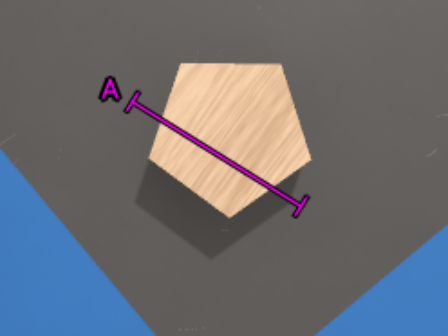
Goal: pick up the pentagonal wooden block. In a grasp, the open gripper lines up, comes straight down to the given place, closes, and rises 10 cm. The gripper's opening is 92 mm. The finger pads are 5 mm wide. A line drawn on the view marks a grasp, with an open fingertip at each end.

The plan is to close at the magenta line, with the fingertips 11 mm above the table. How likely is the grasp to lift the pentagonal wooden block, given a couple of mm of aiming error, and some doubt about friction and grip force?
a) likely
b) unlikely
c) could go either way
a
